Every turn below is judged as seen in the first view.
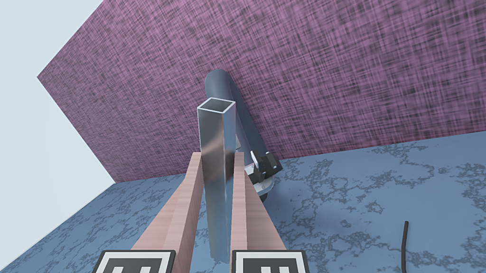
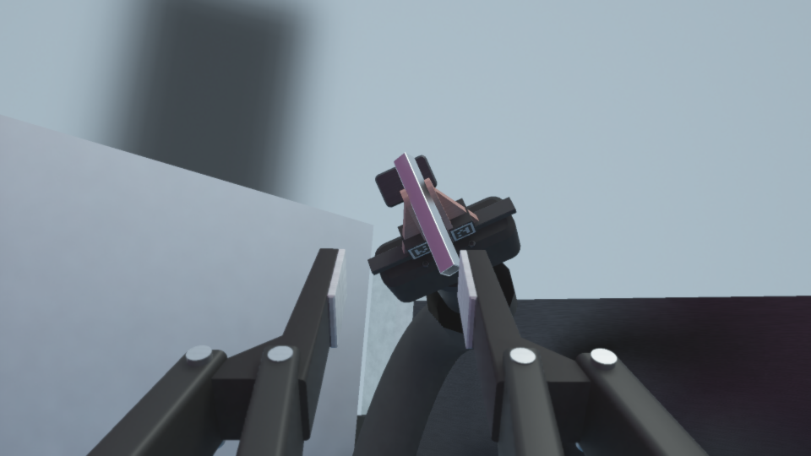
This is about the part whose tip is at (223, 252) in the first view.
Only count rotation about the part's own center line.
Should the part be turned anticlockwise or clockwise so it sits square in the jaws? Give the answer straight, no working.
anticlockwise

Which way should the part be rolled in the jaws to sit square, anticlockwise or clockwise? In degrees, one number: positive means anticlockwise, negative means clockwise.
22

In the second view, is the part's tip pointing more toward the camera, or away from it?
toward
